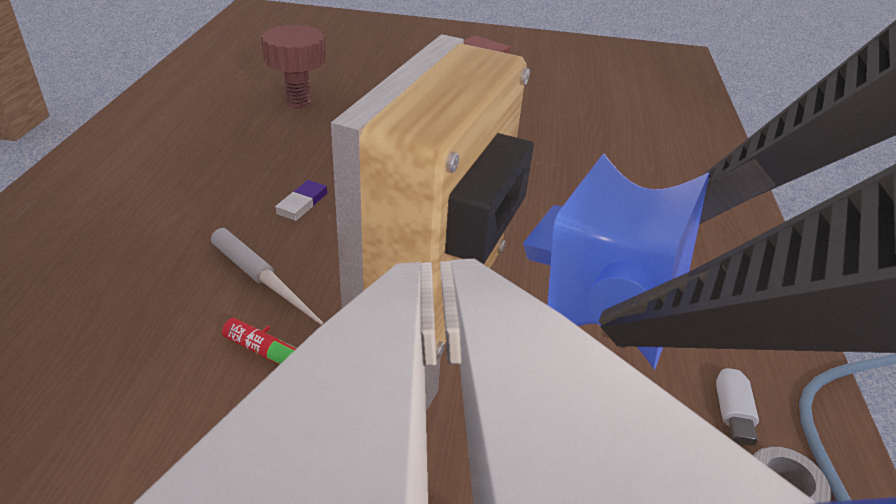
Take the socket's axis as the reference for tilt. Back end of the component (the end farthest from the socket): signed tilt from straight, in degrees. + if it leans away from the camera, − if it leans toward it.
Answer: -7°
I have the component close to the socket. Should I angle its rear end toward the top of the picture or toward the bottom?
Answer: Bottom
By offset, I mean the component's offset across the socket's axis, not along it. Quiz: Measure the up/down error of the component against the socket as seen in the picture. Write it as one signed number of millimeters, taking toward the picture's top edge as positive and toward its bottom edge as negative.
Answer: -6.9 mm
